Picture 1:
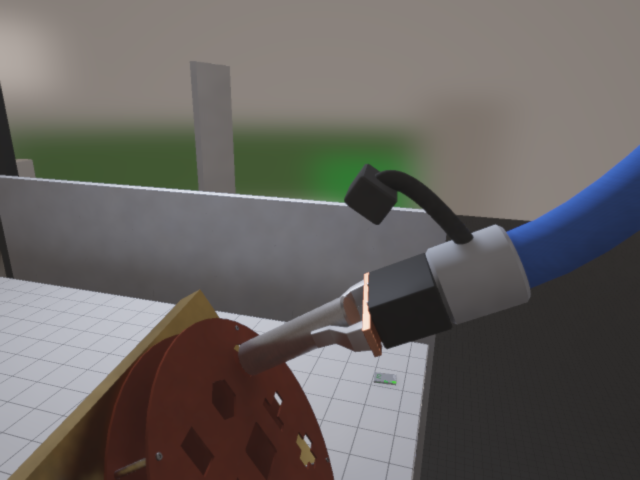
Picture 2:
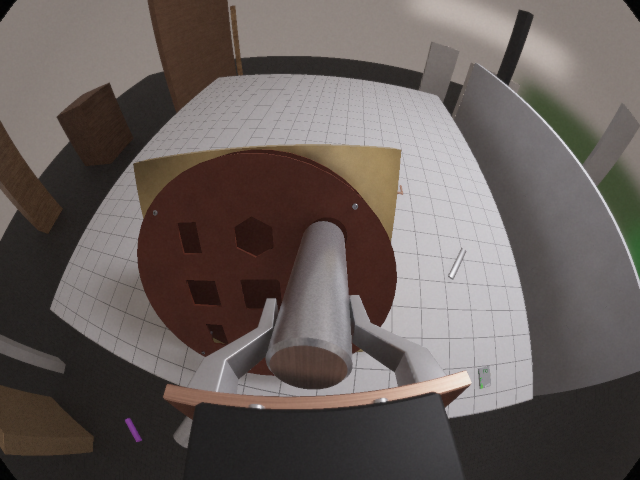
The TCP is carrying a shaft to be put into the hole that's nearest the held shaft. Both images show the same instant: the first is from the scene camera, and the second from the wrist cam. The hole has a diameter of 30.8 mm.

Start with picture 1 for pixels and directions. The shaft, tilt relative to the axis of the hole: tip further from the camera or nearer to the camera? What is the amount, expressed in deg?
Further, 7 deg

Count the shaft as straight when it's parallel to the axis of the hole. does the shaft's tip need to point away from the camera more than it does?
no
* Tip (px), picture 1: (248, 359)
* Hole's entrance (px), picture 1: (244, 360)
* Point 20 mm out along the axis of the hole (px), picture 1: (262, 351)
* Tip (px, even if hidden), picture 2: (323, 240)
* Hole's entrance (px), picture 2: (326, 236)
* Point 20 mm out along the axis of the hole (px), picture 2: (329, 249)
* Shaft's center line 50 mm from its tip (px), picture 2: (319, 277)
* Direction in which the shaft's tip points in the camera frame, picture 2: [0.06, -0.40, 0.91]
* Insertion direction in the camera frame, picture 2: [-0.05, -0.43, 0.90]
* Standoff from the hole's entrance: 5 mm
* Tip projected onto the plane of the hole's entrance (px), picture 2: (322, 237)
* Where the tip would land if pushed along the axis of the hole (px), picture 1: (243, 361)

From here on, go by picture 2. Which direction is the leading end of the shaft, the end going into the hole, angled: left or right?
right

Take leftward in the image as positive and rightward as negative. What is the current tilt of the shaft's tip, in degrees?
-6°
